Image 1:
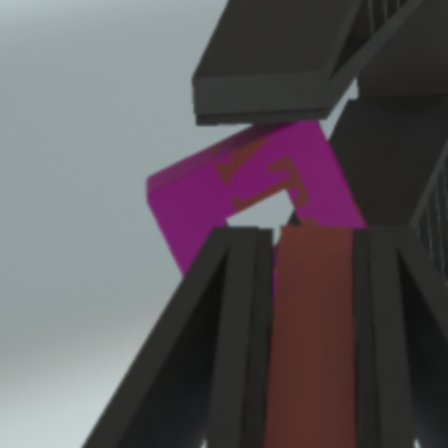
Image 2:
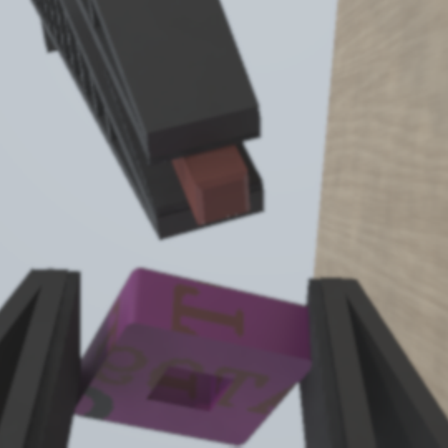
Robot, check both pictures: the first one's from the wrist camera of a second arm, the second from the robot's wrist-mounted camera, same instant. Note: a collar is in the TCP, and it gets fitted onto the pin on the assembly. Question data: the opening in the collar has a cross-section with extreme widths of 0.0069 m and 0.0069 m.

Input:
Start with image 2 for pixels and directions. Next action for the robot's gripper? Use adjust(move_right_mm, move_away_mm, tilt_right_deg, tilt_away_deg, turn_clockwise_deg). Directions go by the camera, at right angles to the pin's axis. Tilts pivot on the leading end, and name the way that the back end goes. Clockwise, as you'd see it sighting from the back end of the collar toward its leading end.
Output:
adjust(8.5, -3.2, 20, -6, -24)
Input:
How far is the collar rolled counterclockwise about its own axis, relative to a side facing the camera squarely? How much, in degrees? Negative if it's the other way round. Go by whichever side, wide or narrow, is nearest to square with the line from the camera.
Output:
-19
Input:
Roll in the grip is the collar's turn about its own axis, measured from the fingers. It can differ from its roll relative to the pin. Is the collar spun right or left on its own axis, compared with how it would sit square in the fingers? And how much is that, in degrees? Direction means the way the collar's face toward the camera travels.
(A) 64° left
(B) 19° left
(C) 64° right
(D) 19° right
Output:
D
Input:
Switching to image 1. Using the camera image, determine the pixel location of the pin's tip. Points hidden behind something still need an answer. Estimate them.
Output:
[315, 250]
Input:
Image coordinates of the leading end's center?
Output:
[268, 234]
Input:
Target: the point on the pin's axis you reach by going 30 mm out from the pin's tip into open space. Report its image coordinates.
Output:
[319, 82]
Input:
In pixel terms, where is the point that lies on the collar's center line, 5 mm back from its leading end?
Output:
[262, 219]
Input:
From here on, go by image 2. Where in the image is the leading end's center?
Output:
[192, 332]
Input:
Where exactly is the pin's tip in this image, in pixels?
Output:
[224, 201]
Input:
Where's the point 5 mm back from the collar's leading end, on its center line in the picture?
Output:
[190, 378]
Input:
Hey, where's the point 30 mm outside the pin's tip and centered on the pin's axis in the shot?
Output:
[325, 420]
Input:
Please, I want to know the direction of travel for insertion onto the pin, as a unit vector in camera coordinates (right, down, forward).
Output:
[-0.32, -0.45, 0.83]
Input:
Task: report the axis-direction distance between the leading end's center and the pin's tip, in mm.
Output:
12
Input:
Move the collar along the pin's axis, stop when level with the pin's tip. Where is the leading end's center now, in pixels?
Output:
[163, 250]
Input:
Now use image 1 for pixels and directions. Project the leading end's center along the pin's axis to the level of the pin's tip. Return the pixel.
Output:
[261, 318]
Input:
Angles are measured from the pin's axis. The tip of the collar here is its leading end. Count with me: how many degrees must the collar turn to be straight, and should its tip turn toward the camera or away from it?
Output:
19 degrees, away from the camera.
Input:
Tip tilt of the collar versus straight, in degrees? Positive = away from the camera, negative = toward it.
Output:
-19°
